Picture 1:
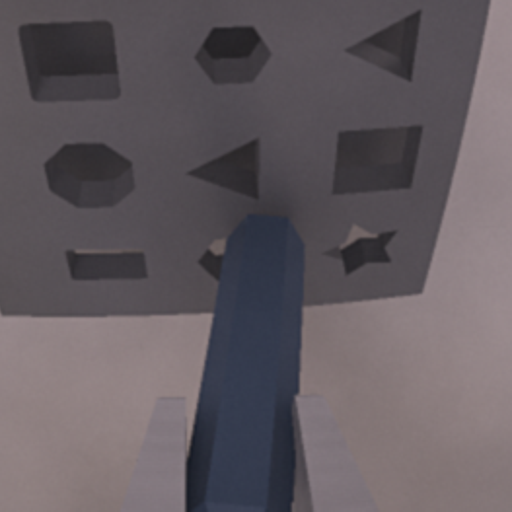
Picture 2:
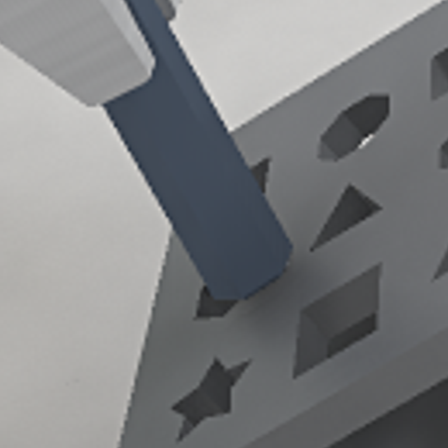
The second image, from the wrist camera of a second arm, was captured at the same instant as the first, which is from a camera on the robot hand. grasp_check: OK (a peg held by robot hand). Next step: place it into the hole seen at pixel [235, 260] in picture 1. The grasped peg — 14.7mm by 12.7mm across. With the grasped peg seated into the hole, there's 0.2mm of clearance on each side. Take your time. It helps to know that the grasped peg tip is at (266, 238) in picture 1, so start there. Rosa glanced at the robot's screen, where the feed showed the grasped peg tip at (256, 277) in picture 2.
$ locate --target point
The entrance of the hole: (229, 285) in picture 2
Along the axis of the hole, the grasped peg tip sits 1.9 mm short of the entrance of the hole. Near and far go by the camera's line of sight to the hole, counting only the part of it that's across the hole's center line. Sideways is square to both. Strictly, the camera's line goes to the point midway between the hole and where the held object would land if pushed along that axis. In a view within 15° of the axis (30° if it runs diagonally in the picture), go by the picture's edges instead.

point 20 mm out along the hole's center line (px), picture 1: (243, 343)
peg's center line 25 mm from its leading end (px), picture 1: (255, 335)
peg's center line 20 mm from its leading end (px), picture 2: (198, 175)
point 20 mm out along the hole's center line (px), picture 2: (152, 206)
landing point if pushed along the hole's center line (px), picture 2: (263, 285)
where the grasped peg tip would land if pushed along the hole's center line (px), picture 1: (265, 231)
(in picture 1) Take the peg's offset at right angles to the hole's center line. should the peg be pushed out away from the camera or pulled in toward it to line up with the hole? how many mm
pushed out away from the camera, 7.4 mm
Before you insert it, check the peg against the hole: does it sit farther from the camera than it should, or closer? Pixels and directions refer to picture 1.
Closer
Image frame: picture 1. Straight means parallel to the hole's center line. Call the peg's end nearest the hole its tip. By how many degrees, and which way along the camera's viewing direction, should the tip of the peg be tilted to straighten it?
9.4° toward the camera
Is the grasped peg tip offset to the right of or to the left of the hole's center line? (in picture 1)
right
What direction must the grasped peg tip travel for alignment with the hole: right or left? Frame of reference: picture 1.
left
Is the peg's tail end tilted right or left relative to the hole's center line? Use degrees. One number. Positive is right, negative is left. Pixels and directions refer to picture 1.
-9.0
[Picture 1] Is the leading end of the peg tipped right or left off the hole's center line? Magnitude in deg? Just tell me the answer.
9.0° right
